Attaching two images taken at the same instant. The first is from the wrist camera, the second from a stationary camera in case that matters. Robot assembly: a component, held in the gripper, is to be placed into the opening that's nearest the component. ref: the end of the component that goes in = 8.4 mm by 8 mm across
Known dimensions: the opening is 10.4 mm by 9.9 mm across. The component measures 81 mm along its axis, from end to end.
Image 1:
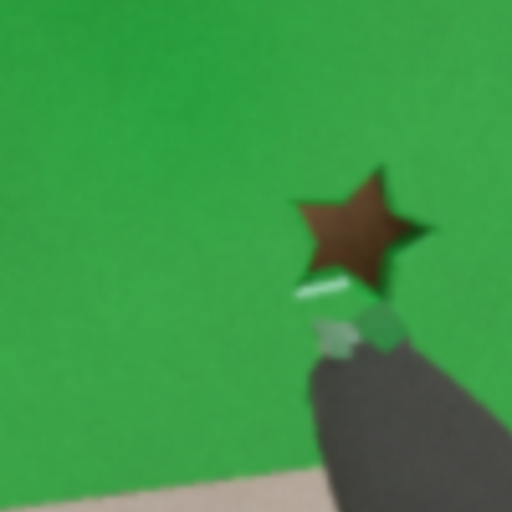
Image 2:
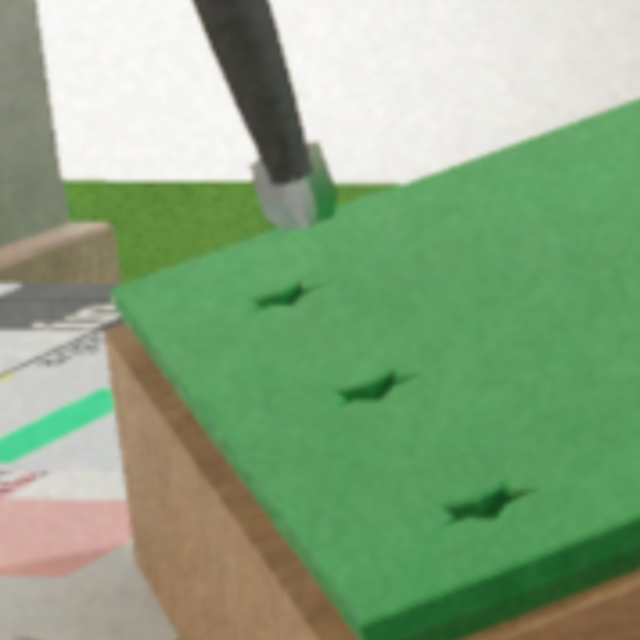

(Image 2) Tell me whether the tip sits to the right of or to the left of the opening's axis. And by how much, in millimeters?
Left, 0.4 mm

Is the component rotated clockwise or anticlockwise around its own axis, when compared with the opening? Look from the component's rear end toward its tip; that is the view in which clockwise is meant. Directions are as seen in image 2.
Clockwise

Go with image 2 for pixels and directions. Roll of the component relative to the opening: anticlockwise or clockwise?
Clockwise

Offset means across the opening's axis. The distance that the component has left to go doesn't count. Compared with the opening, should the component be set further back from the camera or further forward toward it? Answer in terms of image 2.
Further forward
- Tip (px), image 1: (352, 345)
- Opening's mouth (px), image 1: (360, 241)
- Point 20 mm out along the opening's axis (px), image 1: (428, 343)
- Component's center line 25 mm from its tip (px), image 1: (446, 498)
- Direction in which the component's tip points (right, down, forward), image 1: [-0.31, -0.34, 0.89]
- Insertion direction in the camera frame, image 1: [-0.31, -0.34, 0.89]
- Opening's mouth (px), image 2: (370, 388)
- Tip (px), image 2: (308, 223)
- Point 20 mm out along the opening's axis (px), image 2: (312, 222)
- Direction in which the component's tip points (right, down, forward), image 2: [0.28, 0.91, 0.30]
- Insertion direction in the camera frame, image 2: [0.28, 0.91, 0.30]
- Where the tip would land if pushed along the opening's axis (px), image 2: (363, 379)
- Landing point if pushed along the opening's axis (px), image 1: (292, 247)

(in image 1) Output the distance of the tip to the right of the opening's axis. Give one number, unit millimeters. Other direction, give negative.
-4.9

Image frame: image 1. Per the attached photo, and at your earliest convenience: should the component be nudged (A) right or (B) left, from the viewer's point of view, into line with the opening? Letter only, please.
A
